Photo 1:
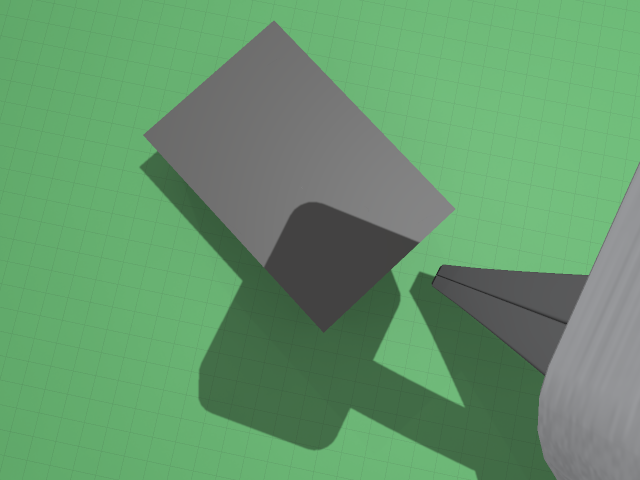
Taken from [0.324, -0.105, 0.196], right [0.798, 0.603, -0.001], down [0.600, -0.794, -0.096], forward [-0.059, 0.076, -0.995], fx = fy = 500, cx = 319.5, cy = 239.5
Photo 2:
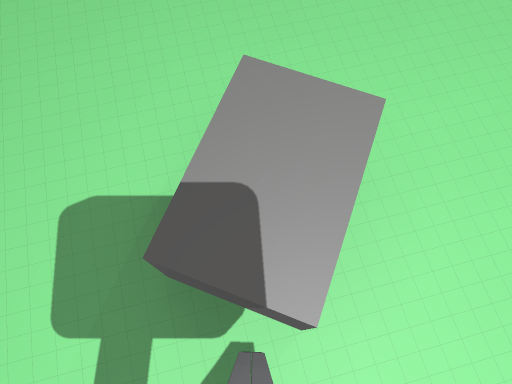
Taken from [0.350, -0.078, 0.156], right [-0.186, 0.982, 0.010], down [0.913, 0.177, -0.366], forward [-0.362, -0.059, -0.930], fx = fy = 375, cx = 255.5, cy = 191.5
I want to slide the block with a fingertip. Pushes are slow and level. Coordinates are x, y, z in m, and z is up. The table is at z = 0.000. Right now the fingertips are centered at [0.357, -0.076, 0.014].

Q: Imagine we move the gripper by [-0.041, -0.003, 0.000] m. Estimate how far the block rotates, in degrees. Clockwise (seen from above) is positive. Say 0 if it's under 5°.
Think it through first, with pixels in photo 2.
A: The push goes from [251, 361] to [265, 244].
In photo 2, it goes mostly up.
The center of mass is at [272, 191]. Projected to the push's height, it's at [271, 196].
The push's line passes through the center of mass.
Pushing up, through the center of mass, slides it with almost no turn.
Answer: 0

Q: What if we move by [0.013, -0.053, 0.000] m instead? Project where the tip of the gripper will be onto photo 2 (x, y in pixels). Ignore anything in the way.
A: [92, 371]

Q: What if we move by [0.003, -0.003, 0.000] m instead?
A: [240, 368]
